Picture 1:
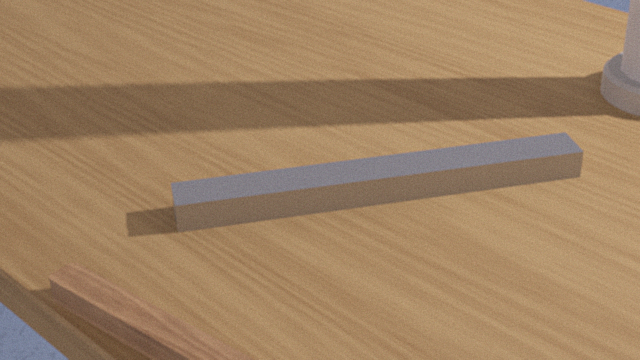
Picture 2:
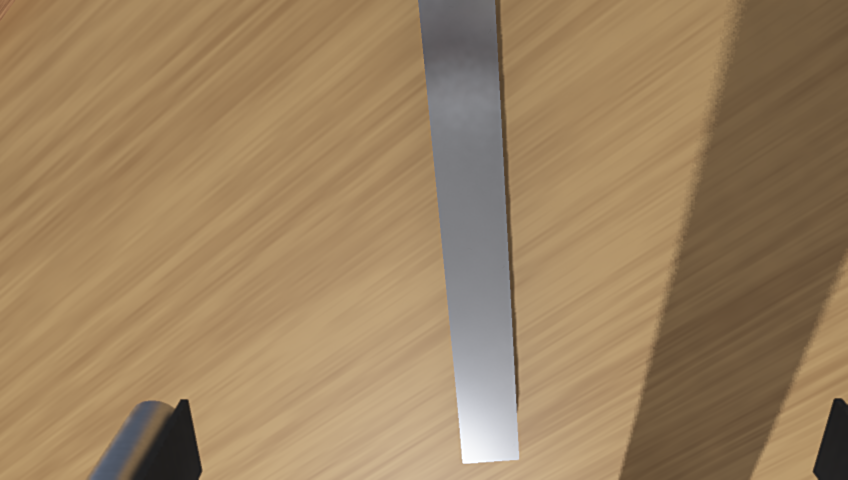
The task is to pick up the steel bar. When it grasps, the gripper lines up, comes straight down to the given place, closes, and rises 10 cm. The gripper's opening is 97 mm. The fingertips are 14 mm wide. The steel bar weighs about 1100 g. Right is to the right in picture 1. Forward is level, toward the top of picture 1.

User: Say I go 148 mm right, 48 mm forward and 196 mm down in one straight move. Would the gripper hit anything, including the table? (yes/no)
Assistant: yes
